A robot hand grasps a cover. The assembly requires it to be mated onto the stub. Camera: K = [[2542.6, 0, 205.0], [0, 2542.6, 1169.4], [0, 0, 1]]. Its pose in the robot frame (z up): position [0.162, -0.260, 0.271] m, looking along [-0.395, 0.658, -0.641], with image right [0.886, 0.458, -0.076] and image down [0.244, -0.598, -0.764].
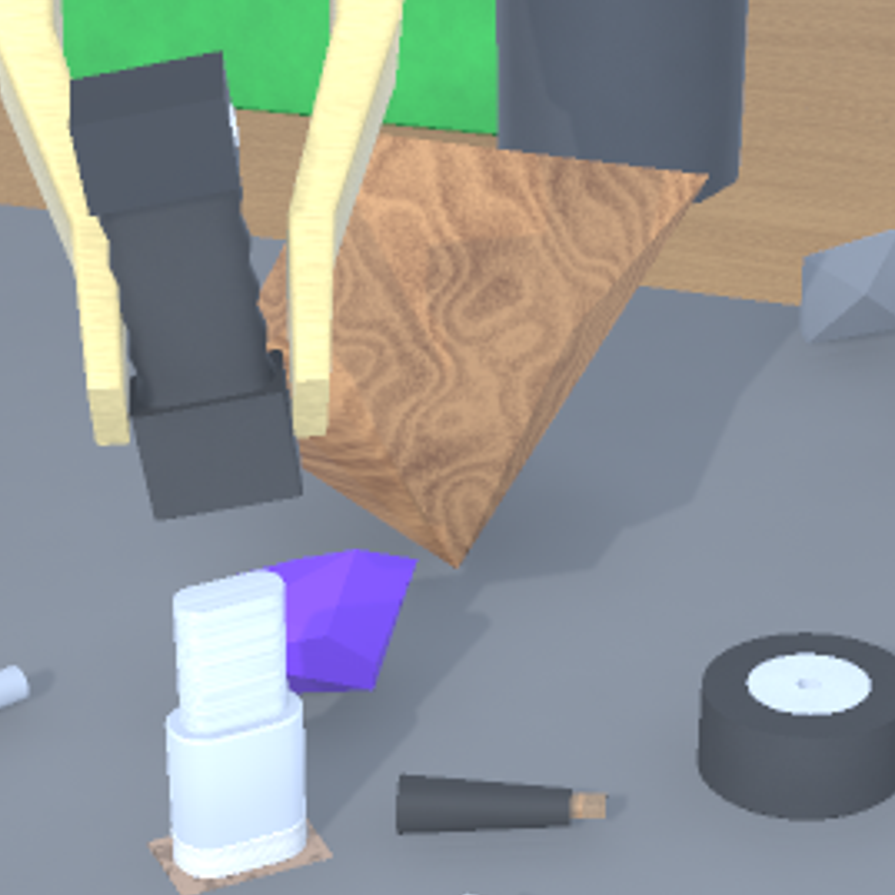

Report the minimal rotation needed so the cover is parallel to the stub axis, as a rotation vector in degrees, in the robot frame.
[-6, 6, 1]
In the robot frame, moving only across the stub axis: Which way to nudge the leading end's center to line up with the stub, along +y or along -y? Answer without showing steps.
+y
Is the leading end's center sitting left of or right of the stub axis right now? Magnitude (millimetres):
0.7 mm right
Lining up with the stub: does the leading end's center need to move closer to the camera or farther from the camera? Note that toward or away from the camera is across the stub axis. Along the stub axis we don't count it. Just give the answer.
Farther
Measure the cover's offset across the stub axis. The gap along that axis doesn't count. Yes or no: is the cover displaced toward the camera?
Yes
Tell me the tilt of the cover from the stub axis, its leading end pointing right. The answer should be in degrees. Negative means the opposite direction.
8
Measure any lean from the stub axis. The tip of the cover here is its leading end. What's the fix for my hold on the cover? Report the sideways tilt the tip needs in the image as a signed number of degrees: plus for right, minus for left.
-8°
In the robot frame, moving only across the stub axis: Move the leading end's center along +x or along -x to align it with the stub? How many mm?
3.9 mm -x
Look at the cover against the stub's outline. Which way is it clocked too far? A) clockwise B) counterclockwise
A
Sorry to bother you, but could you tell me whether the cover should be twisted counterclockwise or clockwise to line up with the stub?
Counterclockwise
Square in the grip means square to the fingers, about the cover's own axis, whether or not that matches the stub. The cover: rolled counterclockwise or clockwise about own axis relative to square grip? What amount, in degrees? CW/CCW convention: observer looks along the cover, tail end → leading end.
0°
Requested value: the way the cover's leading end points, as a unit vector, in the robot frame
[0.04, 0.16, -0.99]
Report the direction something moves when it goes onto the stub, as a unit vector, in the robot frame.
[-0.06, 0.05, -1.00]
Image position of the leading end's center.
(227, 487)
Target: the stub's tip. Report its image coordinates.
(228, 591)
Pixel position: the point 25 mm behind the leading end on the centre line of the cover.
(200, 355)
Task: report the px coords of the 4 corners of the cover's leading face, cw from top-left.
(153, 478), (300, 452), (304, 497), (154, 523)
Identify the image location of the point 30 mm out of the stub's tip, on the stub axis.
(221, 438)
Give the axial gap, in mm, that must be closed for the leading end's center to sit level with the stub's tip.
24.5 mm
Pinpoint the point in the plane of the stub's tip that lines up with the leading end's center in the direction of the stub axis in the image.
(233, 612)
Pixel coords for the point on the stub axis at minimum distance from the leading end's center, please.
(222, 467)
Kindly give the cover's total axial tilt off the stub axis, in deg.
8
